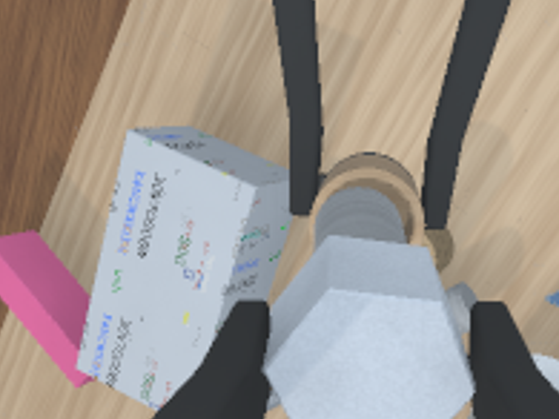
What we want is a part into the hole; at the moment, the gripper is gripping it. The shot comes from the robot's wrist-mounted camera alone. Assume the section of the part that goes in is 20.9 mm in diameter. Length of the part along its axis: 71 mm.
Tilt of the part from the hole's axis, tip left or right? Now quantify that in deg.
Left, 3°
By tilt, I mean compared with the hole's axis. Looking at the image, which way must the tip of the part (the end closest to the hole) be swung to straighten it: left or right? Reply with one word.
right
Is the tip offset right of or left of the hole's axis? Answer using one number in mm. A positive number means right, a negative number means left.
-2.1
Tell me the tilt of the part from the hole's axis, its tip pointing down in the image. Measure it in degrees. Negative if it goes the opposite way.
-9
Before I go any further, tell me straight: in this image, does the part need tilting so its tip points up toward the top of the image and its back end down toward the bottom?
No
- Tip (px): [358, 230]
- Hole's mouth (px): [367, 227]
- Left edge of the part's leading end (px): [314, 230]
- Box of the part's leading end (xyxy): [314, 187, 402, 270]
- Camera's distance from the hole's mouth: 20.4 cm
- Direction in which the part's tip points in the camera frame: [-0.05, -0.49, 0.87]
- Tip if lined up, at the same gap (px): [367, 229]
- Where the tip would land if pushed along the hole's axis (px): [358, 227]
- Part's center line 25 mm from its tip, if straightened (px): [355, 254]
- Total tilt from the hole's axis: 9°
